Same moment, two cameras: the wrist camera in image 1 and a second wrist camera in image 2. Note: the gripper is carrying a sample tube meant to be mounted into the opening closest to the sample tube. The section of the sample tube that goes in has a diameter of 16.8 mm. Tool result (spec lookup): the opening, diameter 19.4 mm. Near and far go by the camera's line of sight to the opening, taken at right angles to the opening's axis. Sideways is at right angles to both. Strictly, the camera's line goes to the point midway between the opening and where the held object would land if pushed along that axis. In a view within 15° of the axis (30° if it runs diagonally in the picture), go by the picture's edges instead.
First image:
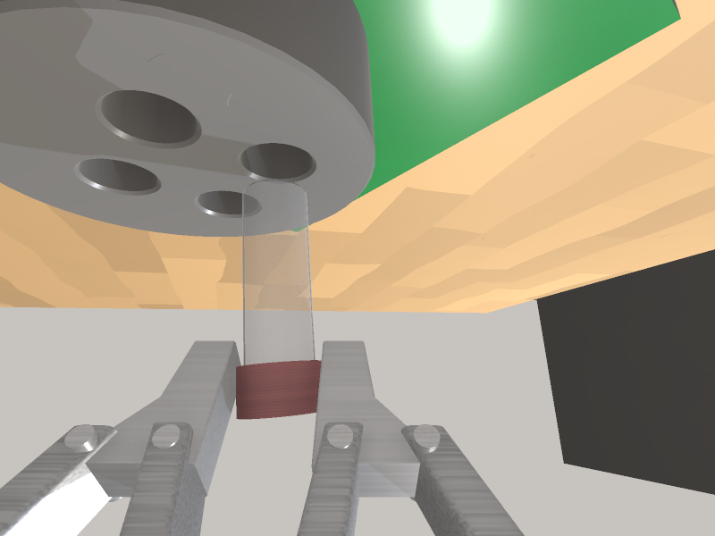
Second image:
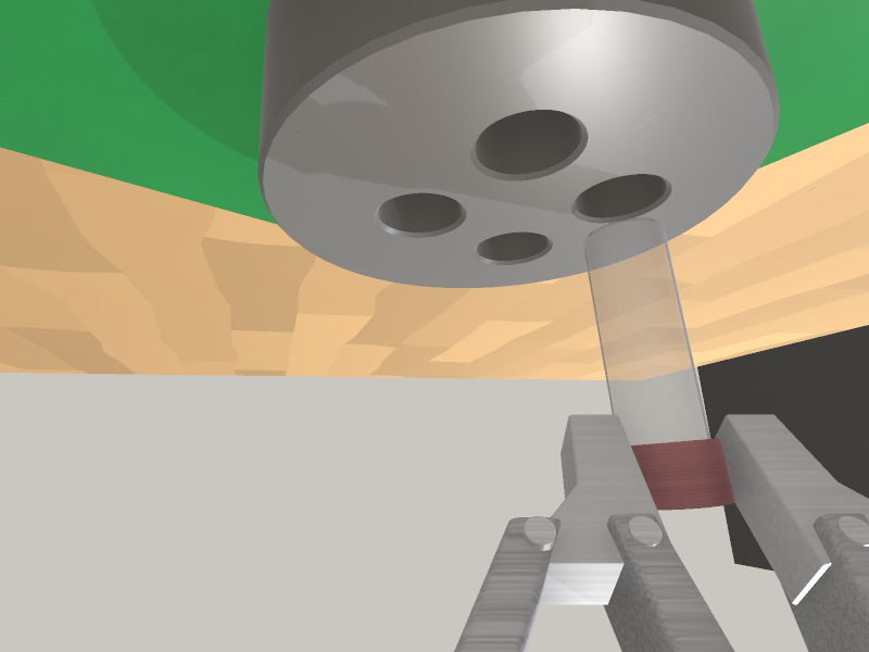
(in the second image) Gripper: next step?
It's lined up and straight, so guide it straight in.
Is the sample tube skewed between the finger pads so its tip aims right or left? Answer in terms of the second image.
left
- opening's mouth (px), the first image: (277, 165)
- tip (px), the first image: (274, 192)
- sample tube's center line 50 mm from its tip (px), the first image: (280, 386)
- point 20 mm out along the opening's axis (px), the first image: (276, 234)
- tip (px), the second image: (621, 233)
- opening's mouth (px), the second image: (620, 200)
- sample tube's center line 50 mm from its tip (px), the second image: (668, 470)
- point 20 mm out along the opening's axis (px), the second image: (633, 284)
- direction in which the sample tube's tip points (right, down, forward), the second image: [-0.08, -0.96, 0.26]
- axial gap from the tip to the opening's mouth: 8.0 mm
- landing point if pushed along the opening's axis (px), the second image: (616, 201)
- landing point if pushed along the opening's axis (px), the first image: (275, 165)
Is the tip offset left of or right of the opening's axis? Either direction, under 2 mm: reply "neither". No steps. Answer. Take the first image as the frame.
neither
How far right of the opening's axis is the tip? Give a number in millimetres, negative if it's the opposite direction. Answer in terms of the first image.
-0.6
